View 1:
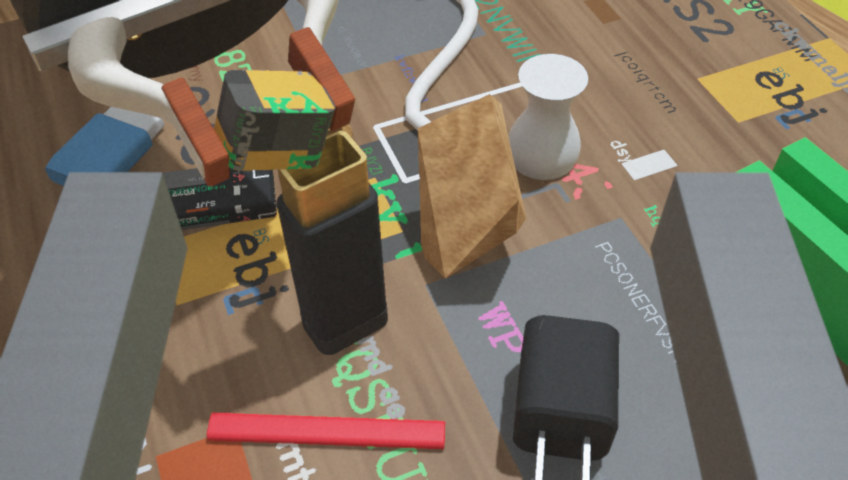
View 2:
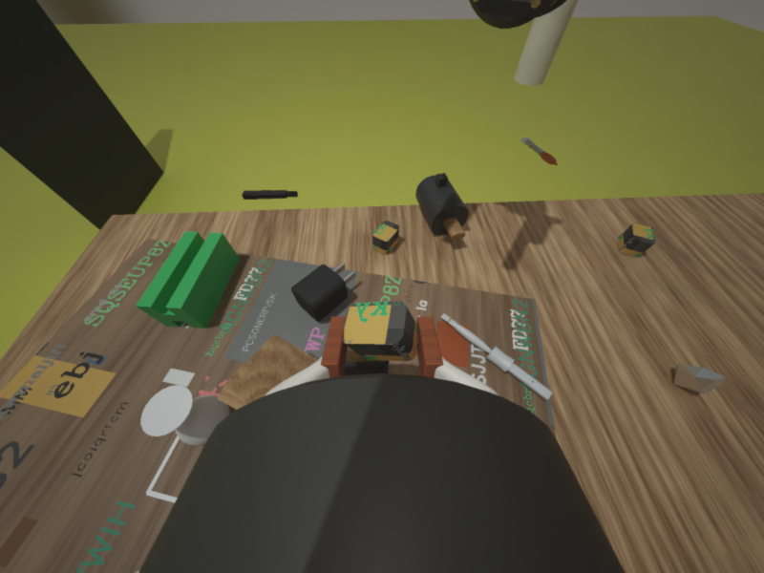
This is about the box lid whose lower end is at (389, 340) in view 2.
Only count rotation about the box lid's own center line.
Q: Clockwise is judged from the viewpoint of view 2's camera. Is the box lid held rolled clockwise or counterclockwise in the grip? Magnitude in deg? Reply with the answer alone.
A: 10° clockwise
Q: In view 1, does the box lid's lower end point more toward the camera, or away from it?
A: Away
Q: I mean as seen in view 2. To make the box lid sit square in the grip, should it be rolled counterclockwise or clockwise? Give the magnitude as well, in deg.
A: 10° counterclockwise
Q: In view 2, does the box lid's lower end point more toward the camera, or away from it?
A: Away
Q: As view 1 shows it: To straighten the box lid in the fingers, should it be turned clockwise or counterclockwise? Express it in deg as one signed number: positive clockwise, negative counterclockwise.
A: -10
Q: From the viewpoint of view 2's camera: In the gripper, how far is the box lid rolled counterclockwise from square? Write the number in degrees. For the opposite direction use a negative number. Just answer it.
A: -10
